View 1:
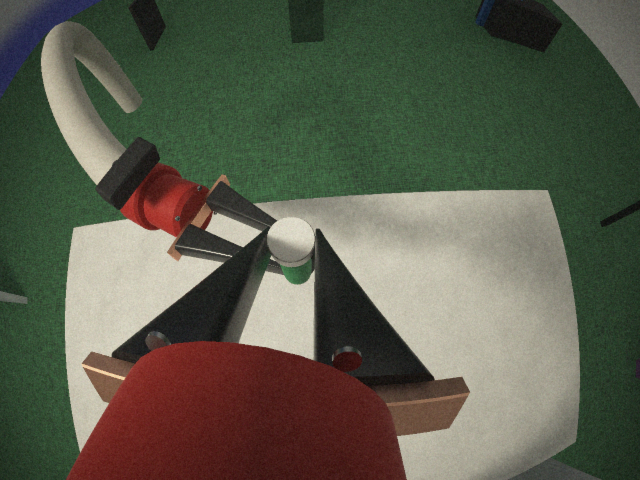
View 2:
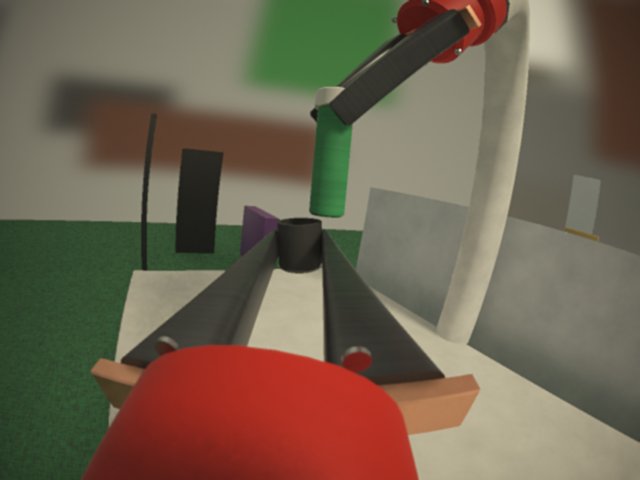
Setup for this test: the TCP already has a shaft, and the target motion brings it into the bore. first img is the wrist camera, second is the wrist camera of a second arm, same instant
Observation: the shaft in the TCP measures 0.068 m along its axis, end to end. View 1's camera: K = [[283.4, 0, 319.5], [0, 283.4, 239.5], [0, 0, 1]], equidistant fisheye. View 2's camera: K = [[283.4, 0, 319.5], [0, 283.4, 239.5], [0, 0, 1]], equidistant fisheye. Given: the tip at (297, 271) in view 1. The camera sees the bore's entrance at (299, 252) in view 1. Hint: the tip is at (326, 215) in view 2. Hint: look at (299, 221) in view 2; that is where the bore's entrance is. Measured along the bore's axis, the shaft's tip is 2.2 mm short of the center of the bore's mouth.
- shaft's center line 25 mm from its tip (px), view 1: (295, 262)
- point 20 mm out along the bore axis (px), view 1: (298, 241)
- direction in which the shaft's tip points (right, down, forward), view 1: [-0.03, 0.34, 0.94]
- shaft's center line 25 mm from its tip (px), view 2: (330, 169)
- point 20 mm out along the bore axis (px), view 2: (298, 183)
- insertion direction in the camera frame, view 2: [0.00, 0.97, 0.24]
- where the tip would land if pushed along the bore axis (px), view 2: (326, 219)
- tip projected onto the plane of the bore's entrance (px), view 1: (297, 272)
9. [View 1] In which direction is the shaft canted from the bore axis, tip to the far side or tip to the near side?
far side
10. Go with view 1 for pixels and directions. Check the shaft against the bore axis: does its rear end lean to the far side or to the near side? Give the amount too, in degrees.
near side, 5°
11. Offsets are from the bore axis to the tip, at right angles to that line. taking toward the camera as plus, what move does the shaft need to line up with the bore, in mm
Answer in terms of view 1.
-15 mm
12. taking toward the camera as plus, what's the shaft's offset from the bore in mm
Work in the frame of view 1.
+15 mm
